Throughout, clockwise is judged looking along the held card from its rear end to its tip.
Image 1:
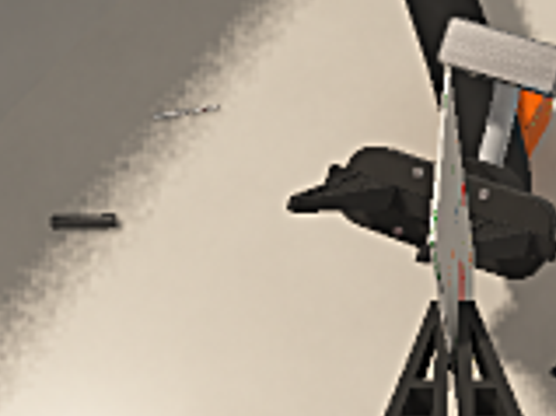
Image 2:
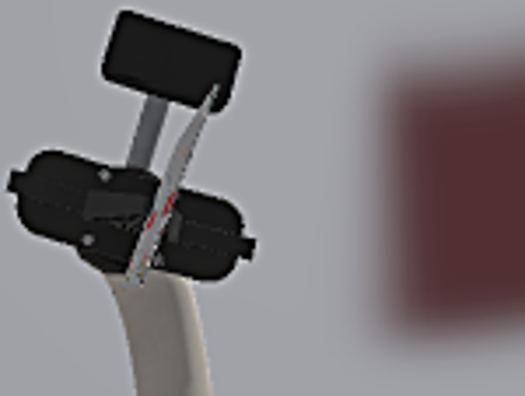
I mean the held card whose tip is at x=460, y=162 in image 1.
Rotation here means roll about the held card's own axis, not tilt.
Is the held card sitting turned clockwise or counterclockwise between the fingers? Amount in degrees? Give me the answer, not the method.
7 degrees counterclockwise
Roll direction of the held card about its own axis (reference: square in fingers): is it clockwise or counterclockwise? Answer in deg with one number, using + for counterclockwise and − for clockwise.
7
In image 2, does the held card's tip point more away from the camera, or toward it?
toward
